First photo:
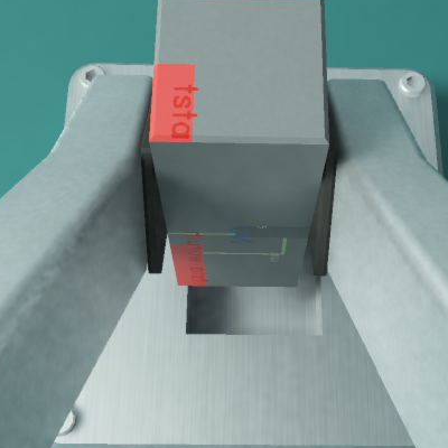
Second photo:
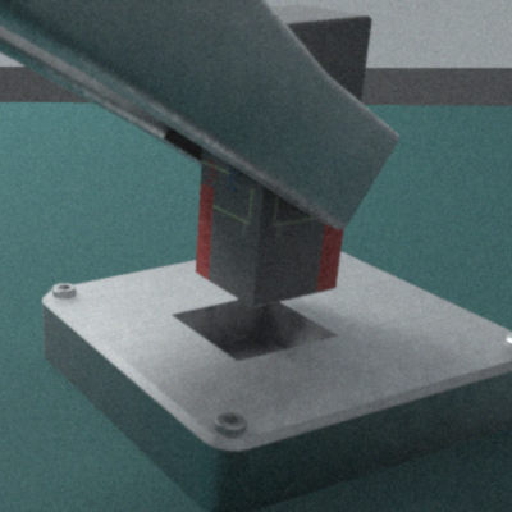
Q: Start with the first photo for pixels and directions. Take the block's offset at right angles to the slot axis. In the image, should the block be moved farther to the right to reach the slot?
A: Yes

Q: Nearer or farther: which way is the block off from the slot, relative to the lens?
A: Farther

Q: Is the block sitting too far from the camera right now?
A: Yes
